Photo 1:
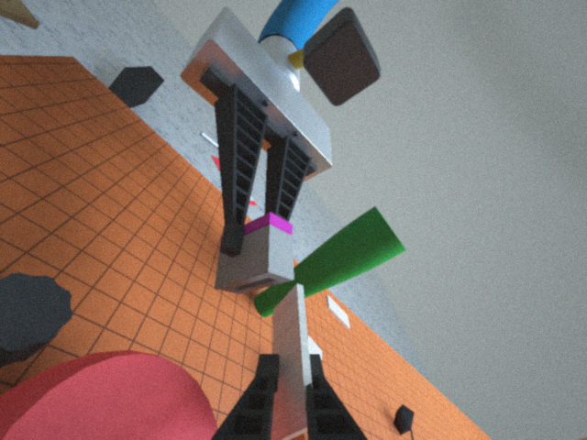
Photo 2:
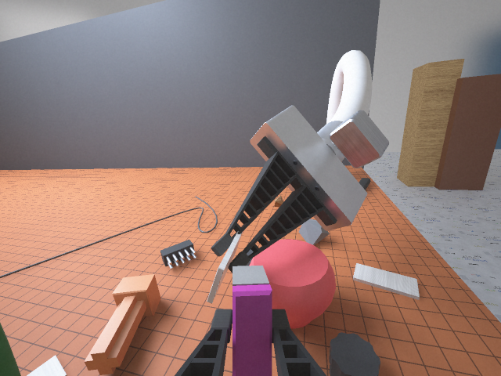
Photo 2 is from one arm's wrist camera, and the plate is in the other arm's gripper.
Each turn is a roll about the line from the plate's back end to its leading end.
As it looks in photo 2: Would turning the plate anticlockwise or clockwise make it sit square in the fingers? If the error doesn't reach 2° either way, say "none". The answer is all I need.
Clockwise
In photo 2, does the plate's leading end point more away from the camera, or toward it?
Toward
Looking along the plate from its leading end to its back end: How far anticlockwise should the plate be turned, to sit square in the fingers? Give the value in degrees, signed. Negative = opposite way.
-29
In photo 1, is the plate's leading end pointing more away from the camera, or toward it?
Away
